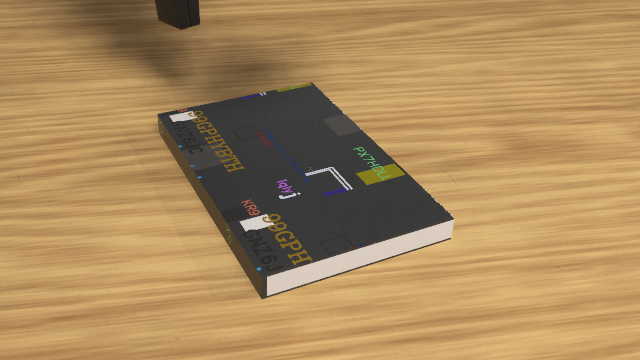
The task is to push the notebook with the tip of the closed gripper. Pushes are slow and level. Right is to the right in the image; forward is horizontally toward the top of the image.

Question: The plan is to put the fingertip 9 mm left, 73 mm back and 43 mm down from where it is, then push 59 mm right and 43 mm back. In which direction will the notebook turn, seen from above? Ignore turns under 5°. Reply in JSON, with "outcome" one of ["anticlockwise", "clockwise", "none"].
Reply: {"outcome": "anticlockwise"}
